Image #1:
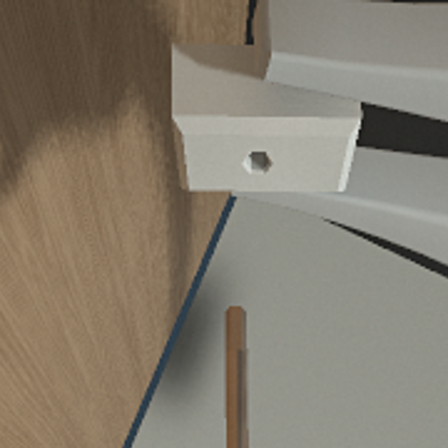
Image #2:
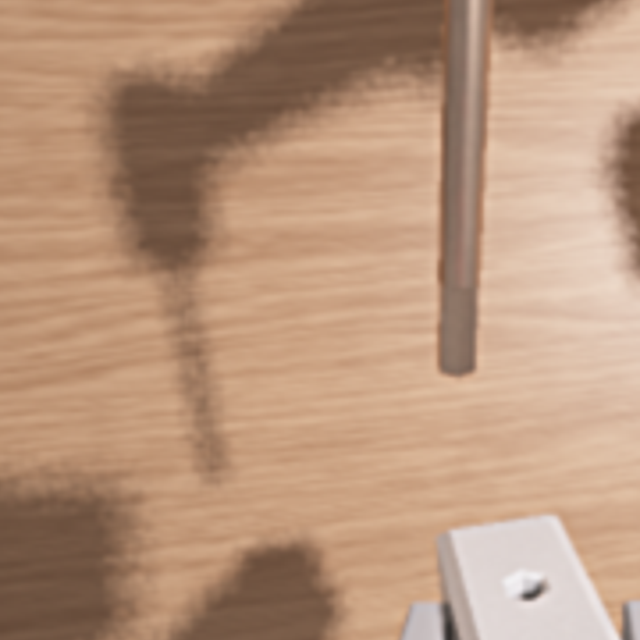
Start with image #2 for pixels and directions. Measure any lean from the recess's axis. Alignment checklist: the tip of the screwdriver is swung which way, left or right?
left
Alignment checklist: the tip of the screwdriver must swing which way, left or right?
right
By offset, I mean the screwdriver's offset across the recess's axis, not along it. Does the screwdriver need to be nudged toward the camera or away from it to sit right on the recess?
Toward it
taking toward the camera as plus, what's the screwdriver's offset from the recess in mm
-3.2 mm
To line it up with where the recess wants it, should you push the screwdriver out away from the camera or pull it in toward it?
Pull in
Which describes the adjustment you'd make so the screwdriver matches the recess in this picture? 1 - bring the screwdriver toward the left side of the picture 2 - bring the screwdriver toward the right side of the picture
2
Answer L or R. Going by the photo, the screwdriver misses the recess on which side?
L
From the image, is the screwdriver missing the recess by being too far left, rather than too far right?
Yes
